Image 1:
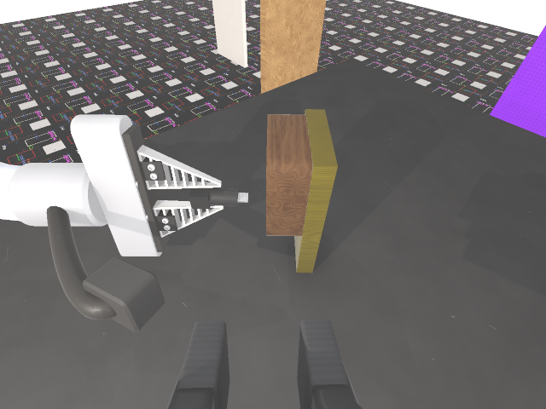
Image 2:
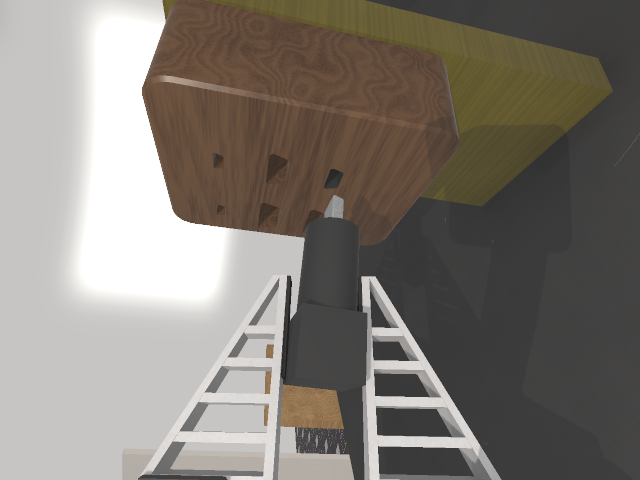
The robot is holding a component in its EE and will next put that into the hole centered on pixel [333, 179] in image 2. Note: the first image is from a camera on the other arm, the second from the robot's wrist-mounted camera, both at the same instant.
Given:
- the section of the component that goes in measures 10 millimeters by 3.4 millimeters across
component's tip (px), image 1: (248, 198)
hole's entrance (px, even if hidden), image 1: (266, 192)
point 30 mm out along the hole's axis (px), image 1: (233, 191)
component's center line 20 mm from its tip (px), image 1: (225, 197)
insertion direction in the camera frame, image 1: [1.00, 0.01, 0.02]
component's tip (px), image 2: (334, 204)
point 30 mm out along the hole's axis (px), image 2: (332, 262)
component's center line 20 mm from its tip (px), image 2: (329, 268)
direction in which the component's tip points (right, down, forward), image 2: [0.08, -0.88, 0.46]
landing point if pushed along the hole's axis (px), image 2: (335, 160)
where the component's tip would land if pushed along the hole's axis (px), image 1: (266, 198)

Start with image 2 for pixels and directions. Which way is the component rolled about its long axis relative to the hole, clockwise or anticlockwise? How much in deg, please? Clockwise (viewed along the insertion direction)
clockwise, 2 deg

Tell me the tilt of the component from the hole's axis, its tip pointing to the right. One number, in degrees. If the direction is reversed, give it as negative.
3

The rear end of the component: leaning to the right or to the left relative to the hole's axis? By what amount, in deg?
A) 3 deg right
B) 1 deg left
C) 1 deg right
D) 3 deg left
D

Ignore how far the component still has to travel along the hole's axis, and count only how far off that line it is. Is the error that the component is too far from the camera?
No

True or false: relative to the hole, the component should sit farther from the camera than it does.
True

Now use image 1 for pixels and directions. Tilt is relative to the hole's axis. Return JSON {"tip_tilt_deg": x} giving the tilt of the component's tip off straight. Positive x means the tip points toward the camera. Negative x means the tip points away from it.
{"tip_tilt_deg": -2}

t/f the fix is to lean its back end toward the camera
false

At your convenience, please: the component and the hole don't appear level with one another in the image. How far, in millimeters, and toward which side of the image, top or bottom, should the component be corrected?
Toward the top, 5.6 mm
